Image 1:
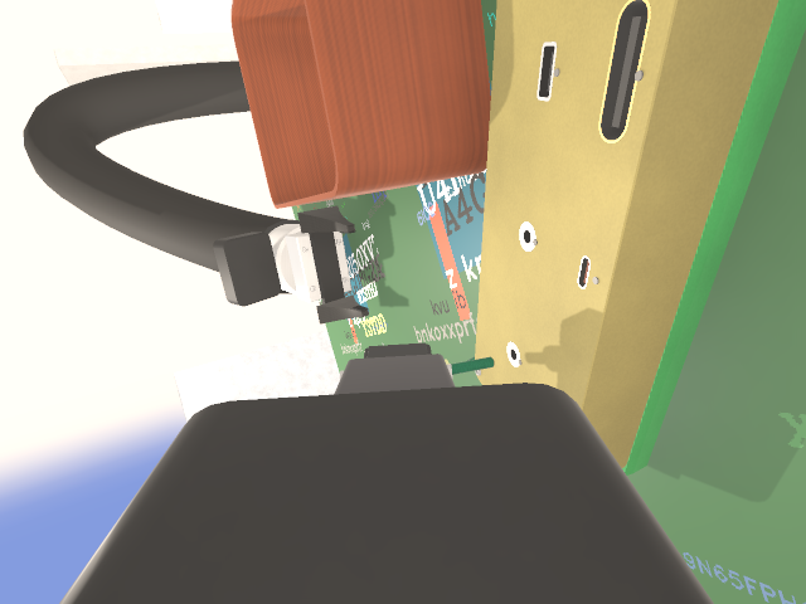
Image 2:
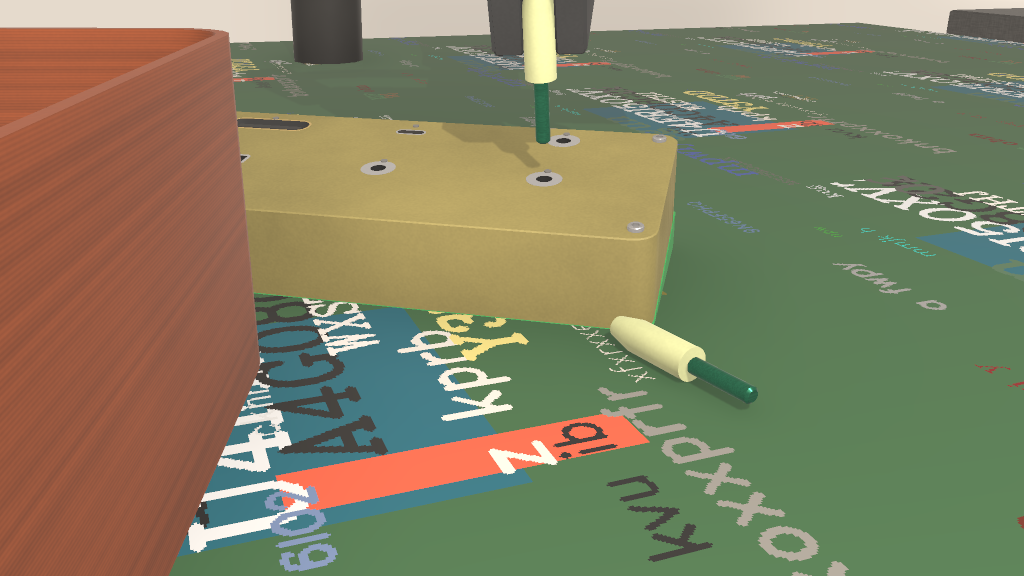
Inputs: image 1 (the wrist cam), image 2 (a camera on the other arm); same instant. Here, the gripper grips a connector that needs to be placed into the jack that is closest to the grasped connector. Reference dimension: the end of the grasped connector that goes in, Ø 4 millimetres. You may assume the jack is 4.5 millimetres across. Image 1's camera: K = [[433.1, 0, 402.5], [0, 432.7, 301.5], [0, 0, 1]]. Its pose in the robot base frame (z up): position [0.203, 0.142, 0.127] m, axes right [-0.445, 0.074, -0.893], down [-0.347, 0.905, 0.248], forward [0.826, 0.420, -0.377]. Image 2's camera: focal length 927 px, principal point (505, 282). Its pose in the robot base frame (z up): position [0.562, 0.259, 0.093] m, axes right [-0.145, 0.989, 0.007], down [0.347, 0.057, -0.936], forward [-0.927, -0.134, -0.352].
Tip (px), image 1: (492, 361)
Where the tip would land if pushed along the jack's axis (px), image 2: (543, 176)
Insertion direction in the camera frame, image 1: [0.95, -0.17, 0.24]
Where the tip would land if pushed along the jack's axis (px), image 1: (516, 356)
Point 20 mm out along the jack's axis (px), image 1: (466, 365)
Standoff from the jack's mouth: 10 mm
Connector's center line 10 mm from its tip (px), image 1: (468, 366)
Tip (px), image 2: (543, 142)

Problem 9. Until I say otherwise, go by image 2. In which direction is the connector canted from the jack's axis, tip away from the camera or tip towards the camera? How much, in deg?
2 deg away

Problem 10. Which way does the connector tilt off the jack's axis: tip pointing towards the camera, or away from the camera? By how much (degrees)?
2 deg away
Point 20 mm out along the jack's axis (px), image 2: (543, 108)
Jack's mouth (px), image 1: (513, 354)
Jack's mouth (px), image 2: (544, 179)
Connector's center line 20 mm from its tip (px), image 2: (540, 70)
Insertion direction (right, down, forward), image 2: [0.03, 0.87, 0.50]

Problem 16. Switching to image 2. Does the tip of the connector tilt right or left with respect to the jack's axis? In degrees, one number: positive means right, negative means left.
1

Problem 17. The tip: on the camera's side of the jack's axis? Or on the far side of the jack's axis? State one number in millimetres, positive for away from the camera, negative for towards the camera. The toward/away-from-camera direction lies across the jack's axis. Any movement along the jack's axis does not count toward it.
2

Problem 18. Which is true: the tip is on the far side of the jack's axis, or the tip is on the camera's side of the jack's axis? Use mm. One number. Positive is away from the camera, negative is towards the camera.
2
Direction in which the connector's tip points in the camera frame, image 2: [0.06, 0.85, 0.53]
